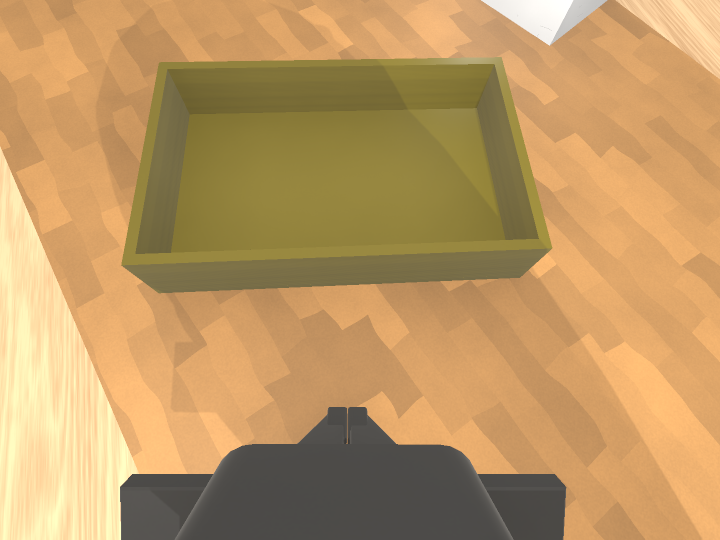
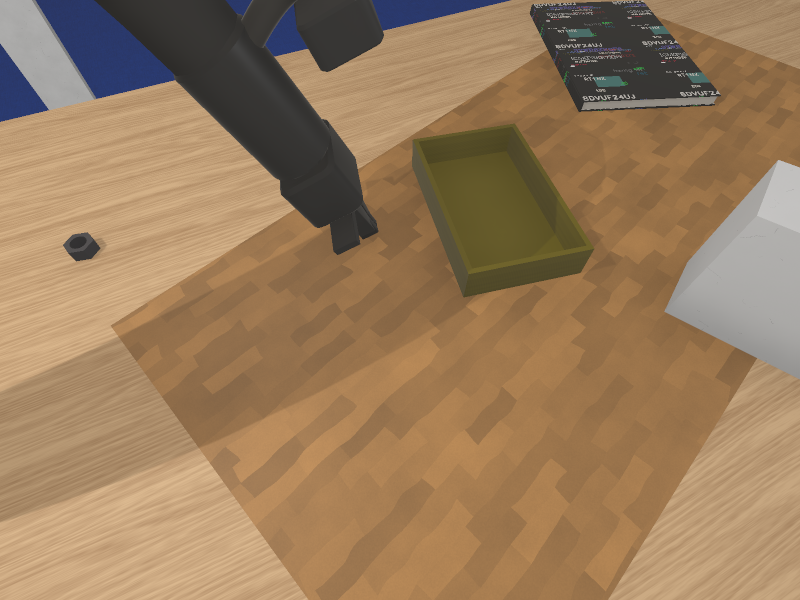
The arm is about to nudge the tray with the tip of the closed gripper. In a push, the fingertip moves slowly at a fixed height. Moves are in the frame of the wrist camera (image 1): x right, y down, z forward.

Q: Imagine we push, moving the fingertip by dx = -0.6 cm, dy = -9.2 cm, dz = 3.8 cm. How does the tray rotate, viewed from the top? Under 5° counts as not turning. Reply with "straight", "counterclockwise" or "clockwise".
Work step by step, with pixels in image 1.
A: The push goes from (347, 426) to (336, 182).
In image 1, it goes mostly up.
The center of mass is at (338, 176).
The push's line passes through the center of mass.
Pushing up, through the center of mass, slides it with almost no turn.
Answer: straight

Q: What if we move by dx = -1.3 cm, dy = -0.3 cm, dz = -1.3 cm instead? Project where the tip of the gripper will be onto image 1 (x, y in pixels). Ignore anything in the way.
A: (303, 432)

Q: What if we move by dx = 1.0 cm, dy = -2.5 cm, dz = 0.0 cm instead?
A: (375, 353)

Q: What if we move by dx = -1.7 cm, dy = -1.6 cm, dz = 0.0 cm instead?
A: (299, 379)

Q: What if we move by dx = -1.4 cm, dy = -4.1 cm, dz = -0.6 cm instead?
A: (305, 308)

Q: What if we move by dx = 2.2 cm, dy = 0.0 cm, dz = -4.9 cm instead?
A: (438, 513)
